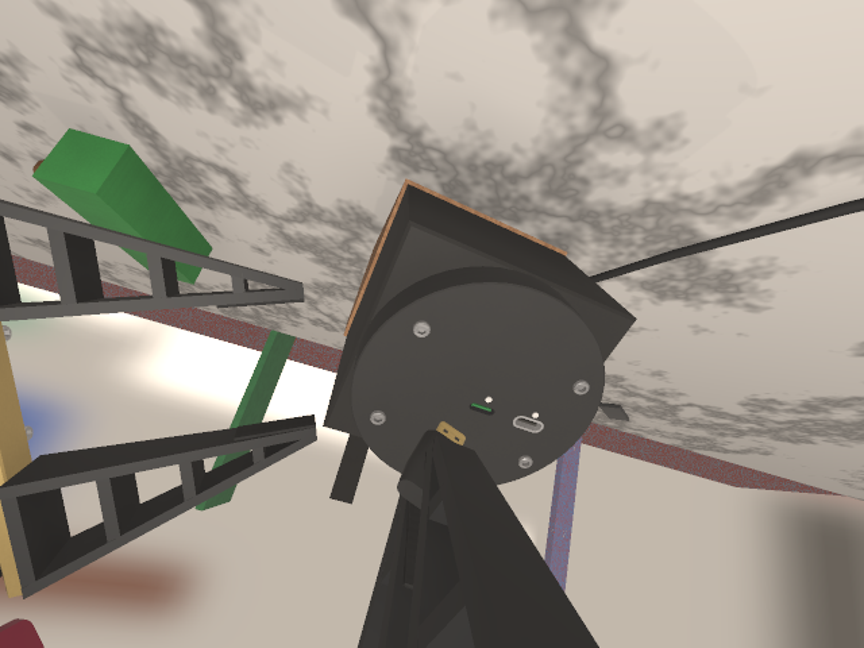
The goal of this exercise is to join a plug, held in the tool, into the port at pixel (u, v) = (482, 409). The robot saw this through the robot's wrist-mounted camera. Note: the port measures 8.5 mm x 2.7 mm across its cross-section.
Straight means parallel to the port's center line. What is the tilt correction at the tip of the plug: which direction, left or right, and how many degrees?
Left, 22°

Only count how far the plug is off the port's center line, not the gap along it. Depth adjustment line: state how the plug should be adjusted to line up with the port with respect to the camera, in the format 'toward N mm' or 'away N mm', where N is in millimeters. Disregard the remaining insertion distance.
away 3.5 mm

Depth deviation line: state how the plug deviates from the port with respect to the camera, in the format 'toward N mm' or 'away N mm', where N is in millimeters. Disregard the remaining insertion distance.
toward 3.5 mm

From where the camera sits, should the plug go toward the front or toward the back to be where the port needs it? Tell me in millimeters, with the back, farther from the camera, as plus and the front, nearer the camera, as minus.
+3.5 mm

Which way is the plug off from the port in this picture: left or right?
left

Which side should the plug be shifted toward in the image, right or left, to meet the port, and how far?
Right, 9.6 mm

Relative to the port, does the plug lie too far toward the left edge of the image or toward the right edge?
It lies too far toward the left edge.

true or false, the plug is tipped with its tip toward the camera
false

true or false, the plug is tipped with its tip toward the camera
false

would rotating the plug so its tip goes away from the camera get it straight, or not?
no
